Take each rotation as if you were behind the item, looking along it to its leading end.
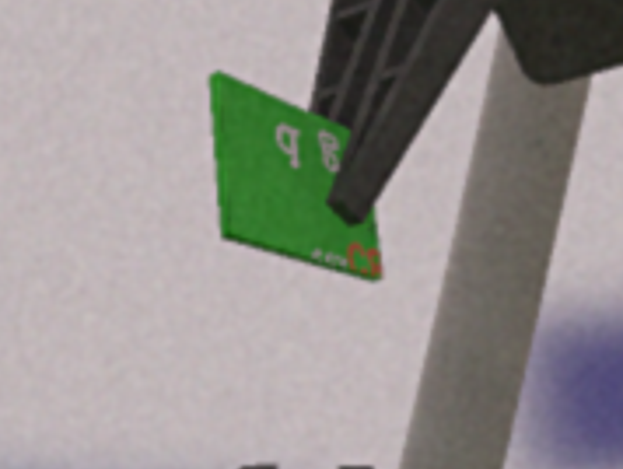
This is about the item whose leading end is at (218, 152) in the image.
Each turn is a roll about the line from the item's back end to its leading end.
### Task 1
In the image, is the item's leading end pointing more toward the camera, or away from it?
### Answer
Toward
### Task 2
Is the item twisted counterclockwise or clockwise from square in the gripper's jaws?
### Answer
Clockwise
